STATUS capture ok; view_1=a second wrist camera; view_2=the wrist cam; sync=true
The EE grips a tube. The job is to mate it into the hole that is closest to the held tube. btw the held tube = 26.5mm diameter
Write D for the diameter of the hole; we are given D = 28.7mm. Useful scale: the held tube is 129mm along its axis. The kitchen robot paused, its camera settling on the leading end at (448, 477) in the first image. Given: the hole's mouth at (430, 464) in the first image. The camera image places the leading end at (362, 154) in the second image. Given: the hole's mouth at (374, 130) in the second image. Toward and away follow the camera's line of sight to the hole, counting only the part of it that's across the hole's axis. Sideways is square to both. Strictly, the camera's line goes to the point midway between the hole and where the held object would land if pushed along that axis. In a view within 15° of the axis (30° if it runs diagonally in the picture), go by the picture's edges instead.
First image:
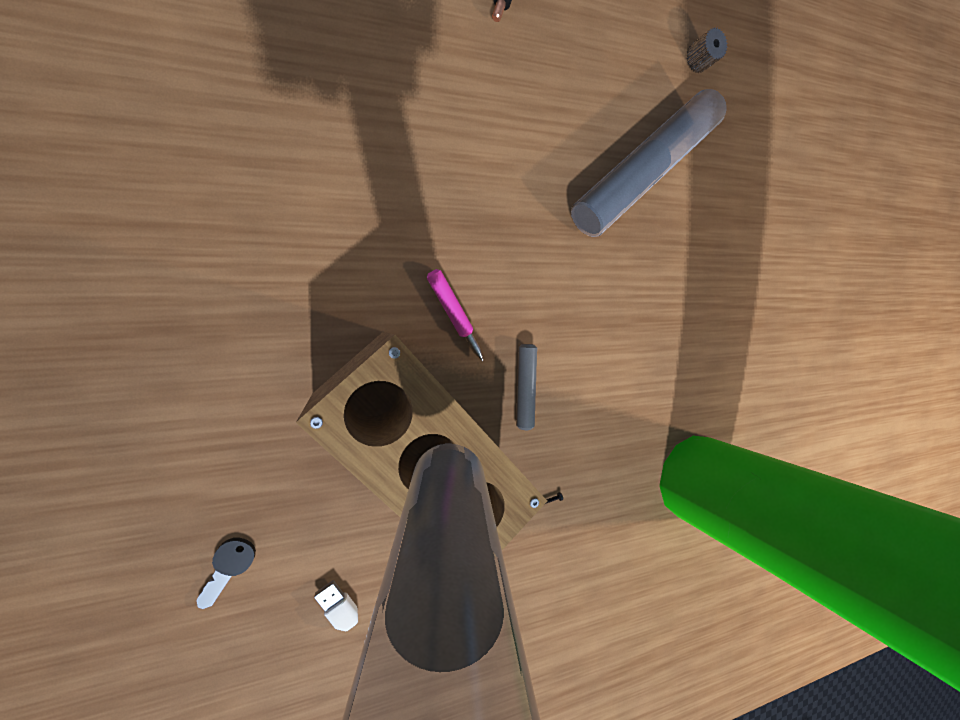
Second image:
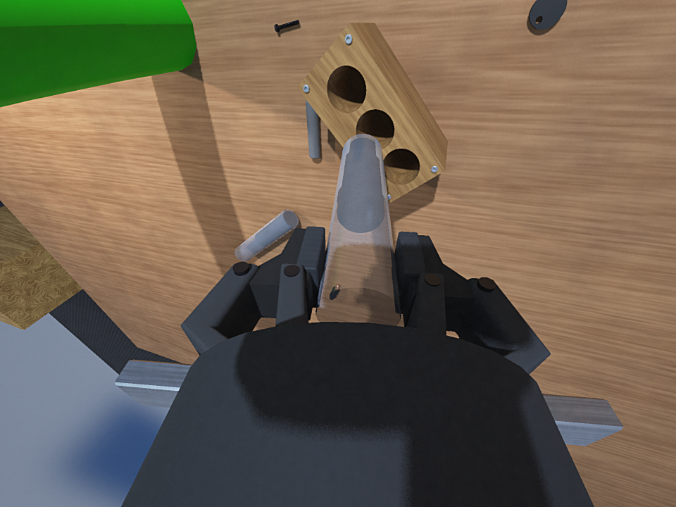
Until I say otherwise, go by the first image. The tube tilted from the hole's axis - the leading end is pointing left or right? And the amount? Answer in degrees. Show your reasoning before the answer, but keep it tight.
Leading end at (448, 477)
50 mm back along its center line: (446, 552)
If it were straight, that would be at (496, 552)
The difference has a component of 42.4 px left
At about 4.19 px/mm, that's 42.4 / 4.19 = 10.1 mm
Its rear end leans asin(10.1 / 50) = 12° that way, so its leading end points right
Final answer: Right, 12°
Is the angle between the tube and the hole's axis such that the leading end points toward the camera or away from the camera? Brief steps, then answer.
Leading end at (448, 477)
50 mm back along its center line: (446, 552)
If it were straight, that would be at (496, 552)
The difference has a component of 25.3 px toward the camera
At about 3.53 px/mm, that's 25.3 / 3.53 = 7.2 mm
Its rear end leans asin(7.2 / 50) = 8° that way, so its leading end points away from the camera
Final answer: Away
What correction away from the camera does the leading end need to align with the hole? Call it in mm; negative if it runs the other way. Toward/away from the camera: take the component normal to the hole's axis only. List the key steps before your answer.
The first image: leading end at (448, 477), hole at (430, 464)
The second image: leading end at (362, 154), hole at (374, 130)
Let g be the gap along the axis, d the offset away from the first image's camera, and s the offset to the right in the first image
s ≈ 3.7 mm
In the first image it looks 7.6 mm out along the axis: 0.39 g + 0.92 d - 0.02 s = 7.6
In the second image it looks 15.6 mm out along the axis: 0.33 g - 0.41 d + 0.85 s = 15.6
Solving: g = 31.5 mm, d = -5.0 mm
Final answer: 5.0
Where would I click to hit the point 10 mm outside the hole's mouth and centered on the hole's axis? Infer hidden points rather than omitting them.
(434, 472)
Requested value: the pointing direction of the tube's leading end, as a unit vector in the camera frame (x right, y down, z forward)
[-0.07, -0.06, 1.00]
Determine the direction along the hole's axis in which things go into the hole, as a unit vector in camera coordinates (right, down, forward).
[-0.31, -0.09, 0.95]
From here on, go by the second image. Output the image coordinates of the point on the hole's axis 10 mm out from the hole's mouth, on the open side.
(371, 134)
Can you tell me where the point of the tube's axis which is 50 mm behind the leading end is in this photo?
(361, 191)
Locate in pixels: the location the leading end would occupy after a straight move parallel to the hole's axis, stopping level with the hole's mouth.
(373, 139)
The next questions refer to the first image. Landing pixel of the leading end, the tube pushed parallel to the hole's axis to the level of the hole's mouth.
(432, 451)
